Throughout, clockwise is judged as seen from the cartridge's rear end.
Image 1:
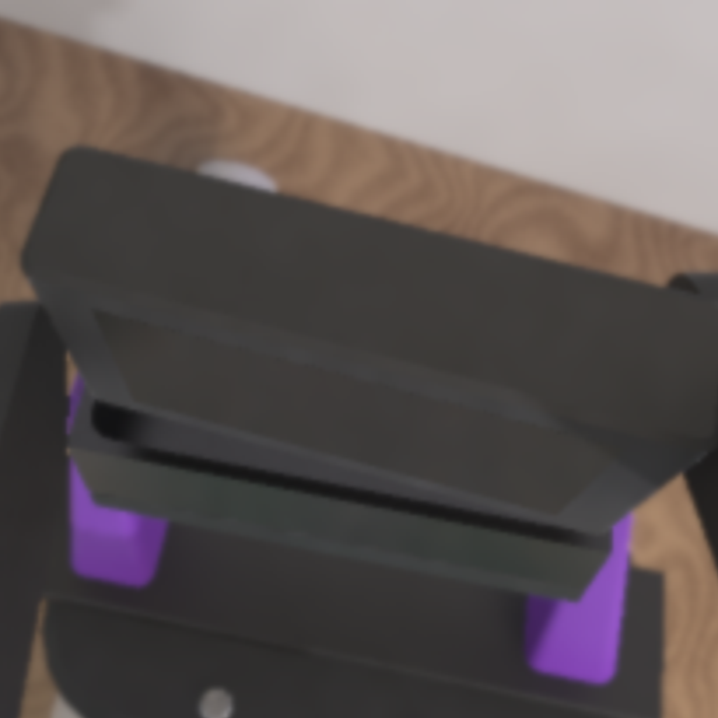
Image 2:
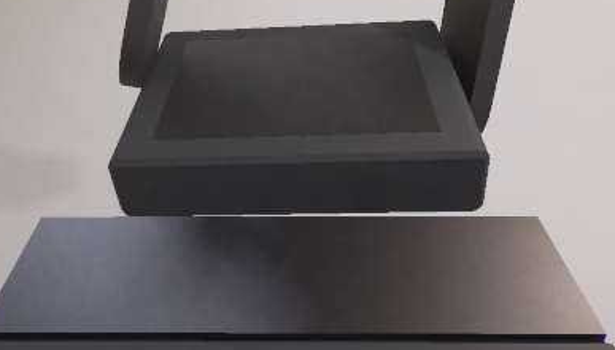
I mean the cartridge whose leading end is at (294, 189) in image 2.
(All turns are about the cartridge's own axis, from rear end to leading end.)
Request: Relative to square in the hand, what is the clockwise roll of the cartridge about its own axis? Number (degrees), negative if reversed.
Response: +17
